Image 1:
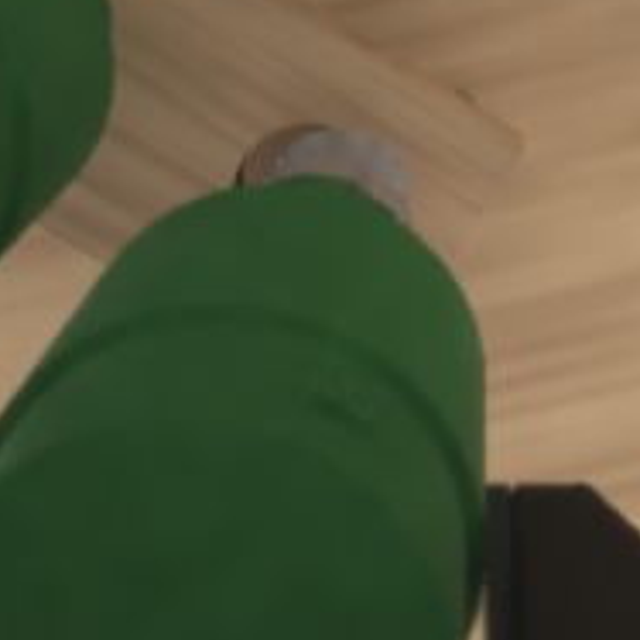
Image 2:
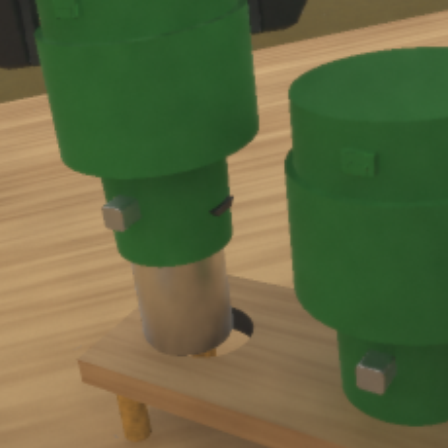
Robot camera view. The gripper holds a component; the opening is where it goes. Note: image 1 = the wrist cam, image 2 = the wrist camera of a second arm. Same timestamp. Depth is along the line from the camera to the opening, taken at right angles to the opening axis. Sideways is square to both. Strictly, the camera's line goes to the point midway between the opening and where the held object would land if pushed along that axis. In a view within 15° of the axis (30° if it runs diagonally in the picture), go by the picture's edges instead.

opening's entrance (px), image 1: (309, 198)
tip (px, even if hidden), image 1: (339, 199)
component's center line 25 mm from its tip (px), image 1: (302, 313)
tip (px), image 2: (189, 330)
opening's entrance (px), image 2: (207, 329)
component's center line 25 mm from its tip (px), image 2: (168, 201)
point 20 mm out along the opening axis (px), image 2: (192, 227)
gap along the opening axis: 0.0 cm
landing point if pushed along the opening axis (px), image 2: (189, 331)
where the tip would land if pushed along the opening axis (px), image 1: (339, 198)
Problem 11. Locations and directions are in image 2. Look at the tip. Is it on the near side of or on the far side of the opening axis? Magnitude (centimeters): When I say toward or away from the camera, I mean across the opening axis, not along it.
0.0 cm
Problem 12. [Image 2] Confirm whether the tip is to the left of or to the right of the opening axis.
left
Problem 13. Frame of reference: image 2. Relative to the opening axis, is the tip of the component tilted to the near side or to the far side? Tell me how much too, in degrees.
0°
